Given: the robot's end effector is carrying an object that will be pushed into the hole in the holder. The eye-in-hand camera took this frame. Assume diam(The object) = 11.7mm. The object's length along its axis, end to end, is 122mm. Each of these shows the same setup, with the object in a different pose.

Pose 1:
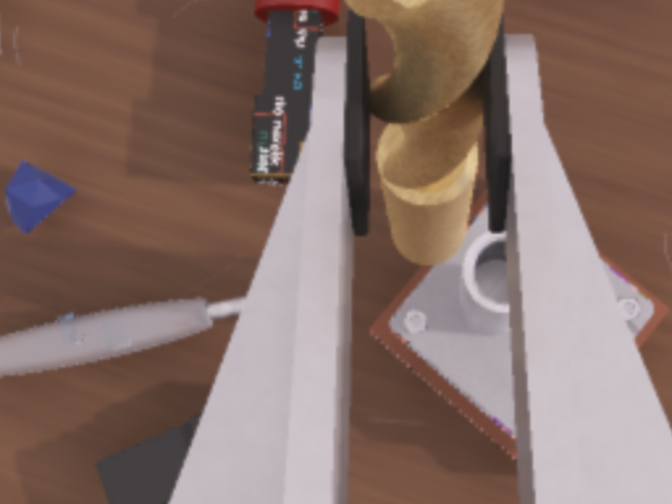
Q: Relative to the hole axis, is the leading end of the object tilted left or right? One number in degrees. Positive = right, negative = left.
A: 0.0
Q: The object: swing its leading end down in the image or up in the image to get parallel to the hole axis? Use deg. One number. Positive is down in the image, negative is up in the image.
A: 0.0
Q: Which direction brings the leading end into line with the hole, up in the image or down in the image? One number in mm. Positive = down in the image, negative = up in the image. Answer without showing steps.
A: -0.7
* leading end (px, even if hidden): (428, 229)
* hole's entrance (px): (504, 270)
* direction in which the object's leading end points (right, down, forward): [0.01, 0.30, 0.95]

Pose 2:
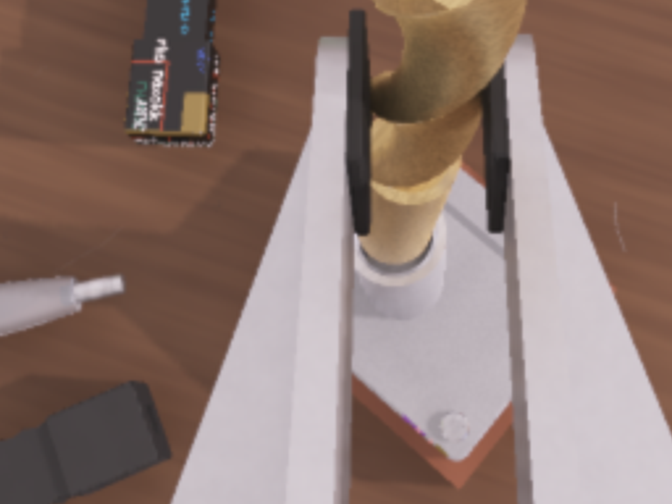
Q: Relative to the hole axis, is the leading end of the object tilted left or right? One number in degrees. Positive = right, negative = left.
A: -3.8
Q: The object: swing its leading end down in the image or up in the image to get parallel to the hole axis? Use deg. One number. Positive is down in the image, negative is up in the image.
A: 0.1
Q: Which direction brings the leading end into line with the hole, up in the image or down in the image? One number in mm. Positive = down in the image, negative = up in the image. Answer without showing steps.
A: 0.0
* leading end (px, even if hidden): (394, 227)
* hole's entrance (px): (395, 234)
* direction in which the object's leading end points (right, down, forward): [-0.06, 0.30, 0.95]
